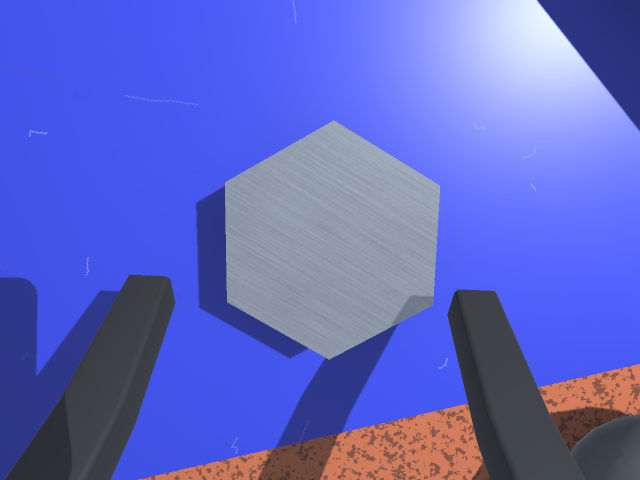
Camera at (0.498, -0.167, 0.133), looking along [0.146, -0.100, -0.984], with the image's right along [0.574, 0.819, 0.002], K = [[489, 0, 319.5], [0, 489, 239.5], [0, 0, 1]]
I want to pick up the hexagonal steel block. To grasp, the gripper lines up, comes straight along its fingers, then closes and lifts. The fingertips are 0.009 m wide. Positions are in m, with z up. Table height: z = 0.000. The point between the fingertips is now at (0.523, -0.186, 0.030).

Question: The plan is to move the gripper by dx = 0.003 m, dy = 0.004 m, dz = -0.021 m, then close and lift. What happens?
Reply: It's held firmly, and lifts cleanly.

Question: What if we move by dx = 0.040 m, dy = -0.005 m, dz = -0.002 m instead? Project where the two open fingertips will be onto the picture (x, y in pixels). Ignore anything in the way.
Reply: (264, 435) and (521, 445)

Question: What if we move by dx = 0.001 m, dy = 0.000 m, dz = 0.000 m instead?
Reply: (175, 294) and (452, 306)

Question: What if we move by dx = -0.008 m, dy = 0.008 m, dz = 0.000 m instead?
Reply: (180, 242) and (462, 255)

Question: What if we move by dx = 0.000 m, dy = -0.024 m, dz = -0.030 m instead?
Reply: (135, 310) and (350, 319)

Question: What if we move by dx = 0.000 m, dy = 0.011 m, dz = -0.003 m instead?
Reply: (216, 259) and (489, 272)
